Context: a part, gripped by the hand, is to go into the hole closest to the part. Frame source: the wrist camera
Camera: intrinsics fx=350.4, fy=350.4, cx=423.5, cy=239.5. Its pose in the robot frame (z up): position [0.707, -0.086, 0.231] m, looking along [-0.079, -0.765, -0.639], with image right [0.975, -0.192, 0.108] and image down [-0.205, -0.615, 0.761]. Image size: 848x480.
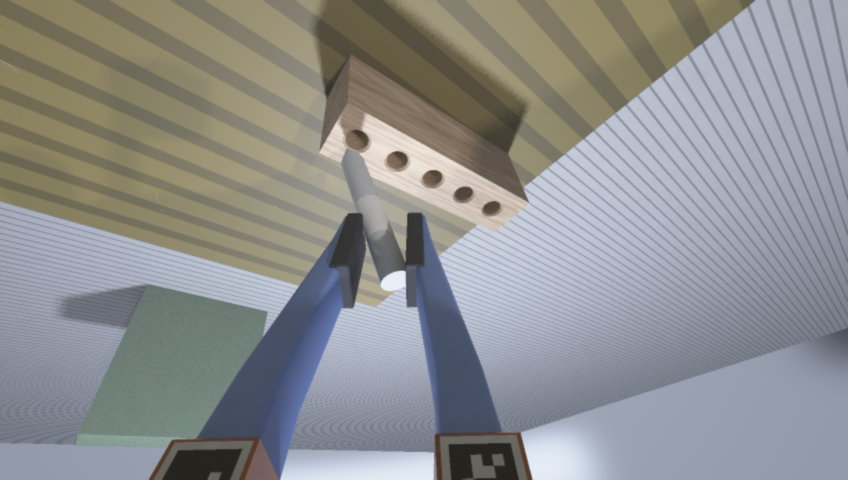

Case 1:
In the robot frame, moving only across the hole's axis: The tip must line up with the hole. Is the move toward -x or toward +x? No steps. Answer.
+x
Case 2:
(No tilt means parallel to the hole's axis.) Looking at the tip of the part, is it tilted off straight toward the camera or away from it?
Away
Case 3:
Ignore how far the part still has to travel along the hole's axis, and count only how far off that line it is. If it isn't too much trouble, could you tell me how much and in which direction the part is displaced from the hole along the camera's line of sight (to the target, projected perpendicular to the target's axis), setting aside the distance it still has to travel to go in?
2.8 mm away from the camera
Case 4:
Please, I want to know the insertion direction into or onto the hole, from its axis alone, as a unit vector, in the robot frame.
[0.00, 0.00, -1.00]
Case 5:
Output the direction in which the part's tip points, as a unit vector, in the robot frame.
[-0.23, 0.04, -0.97]
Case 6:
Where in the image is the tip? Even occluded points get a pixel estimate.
(348, 150)
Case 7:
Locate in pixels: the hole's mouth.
(357, 141)
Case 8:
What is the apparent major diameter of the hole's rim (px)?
24
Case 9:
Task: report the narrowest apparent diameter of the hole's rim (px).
20
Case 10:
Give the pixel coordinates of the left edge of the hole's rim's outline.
(345, 140)
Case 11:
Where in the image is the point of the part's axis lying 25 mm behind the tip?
(358, 178)
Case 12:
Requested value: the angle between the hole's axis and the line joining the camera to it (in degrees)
34
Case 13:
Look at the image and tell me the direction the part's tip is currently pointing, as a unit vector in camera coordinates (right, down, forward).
[-0.34, -0.71, 0.61]
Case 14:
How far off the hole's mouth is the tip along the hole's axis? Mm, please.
5.6 mm
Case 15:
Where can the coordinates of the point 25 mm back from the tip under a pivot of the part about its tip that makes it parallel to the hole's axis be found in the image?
(346, 180)
